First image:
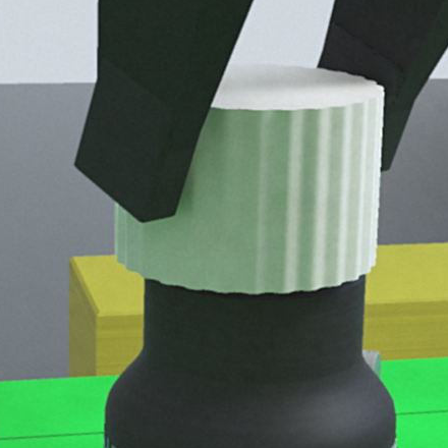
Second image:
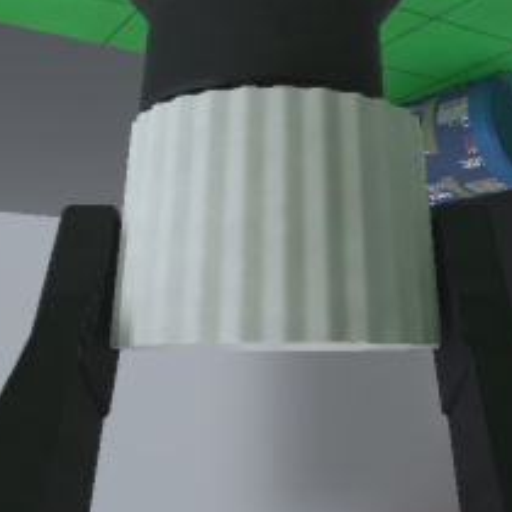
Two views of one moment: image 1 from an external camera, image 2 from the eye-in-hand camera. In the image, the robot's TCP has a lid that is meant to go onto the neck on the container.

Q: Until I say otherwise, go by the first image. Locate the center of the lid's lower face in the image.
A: (245,254)

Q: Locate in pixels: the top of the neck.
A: (255,262)

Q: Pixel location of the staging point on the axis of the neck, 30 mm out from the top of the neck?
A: (260,92)

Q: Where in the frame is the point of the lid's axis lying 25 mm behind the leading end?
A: (249,112)

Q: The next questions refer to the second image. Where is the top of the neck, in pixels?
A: (262,123)

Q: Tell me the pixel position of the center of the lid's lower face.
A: (277,134)

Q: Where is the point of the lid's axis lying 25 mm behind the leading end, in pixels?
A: (276,309)

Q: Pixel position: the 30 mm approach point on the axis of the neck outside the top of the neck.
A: (259,334)

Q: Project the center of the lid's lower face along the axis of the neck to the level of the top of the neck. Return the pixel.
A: (277,124)

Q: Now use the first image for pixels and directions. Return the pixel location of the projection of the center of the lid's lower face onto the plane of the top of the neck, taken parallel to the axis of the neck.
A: (244,264)

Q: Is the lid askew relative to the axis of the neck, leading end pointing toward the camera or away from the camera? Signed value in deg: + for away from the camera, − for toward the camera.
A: 0

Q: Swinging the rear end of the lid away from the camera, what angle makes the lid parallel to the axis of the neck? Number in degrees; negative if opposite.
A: 0

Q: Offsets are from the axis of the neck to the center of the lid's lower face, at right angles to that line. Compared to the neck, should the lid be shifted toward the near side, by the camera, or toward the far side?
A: Toward the far side, 1 mm.

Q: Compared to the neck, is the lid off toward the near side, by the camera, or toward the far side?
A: Toward the near side, 1 mm.

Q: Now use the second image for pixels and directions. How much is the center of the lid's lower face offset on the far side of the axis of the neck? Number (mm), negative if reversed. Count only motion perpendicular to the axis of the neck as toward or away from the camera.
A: 0
